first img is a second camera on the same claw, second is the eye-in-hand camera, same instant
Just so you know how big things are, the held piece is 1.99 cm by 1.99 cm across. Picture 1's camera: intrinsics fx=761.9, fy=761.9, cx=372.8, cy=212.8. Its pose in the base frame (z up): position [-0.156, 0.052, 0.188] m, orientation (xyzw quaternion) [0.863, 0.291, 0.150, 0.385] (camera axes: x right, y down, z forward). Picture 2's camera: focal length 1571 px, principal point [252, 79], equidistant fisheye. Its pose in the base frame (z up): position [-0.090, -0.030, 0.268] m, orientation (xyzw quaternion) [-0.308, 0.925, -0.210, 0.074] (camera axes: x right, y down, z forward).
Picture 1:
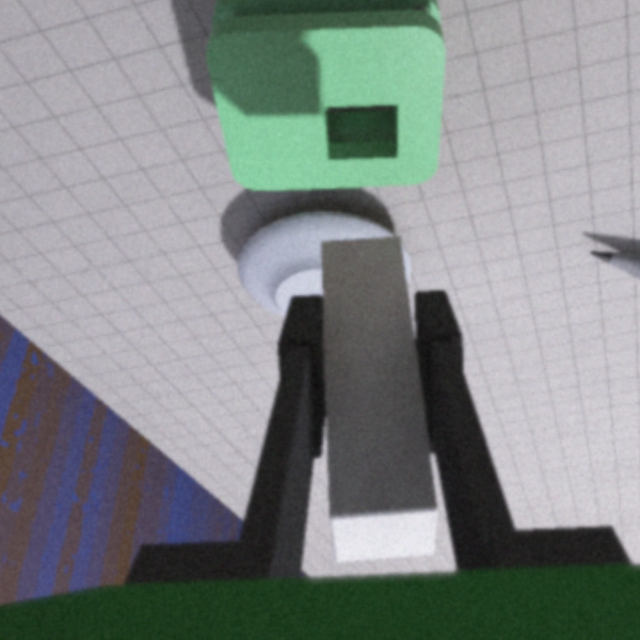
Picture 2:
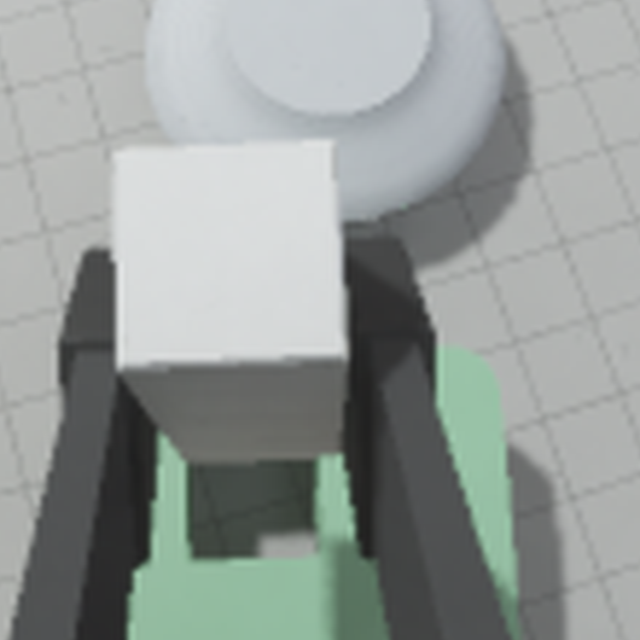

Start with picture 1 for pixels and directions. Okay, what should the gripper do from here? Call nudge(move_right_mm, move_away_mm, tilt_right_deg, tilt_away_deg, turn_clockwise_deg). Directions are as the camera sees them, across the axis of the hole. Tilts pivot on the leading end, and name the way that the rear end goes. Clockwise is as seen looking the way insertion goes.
nudge(1.1, -6.3, -2, 5, 0)
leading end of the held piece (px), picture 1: [362, 263]
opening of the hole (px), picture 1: [361, 133]
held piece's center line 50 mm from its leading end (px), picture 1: [376, 438]
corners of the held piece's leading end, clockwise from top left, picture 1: [322, 240], [398, 235], [398, 285], [327, 290]
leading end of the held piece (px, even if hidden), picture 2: [258, 385]
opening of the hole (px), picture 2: [253, 493]
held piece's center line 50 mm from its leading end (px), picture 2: [239, 303]
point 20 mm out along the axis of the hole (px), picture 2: [252, 467]
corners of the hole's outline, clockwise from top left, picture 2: [184, 430], [317, 425], [323, 556], [188, 561]
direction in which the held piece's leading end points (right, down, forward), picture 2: [0.04, 0.35, 0.93]
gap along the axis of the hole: 42.5 mm
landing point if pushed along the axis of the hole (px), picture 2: [259, 453]
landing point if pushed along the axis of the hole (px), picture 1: [358, 149]
